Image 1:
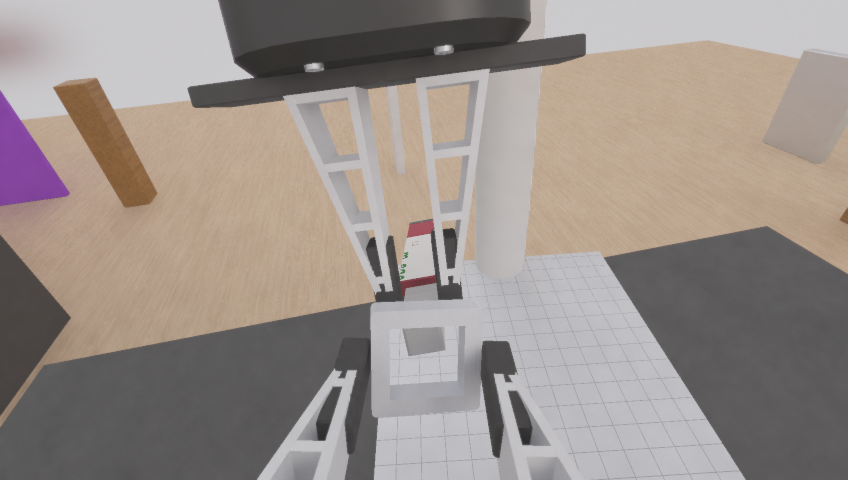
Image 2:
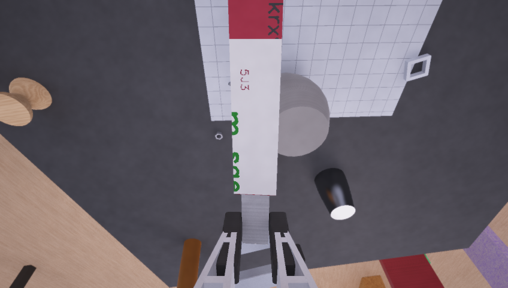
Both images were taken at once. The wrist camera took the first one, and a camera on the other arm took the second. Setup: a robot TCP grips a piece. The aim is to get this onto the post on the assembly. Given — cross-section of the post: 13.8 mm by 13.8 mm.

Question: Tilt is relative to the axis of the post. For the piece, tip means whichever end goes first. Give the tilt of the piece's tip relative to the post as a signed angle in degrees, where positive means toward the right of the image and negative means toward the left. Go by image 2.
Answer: -9°
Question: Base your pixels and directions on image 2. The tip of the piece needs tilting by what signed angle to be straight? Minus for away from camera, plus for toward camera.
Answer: +5°
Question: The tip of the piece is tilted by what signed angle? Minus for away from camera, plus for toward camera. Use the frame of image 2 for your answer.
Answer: -5°
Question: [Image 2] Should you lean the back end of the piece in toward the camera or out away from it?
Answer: away
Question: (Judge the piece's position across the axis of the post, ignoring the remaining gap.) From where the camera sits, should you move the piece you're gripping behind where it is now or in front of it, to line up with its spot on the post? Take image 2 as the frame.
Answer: Behind
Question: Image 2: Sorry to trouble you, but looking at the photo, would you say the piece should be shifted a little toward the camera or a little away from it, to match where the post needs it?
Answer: away
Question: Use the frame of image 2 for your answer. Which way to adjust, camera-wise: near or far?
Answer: Far.
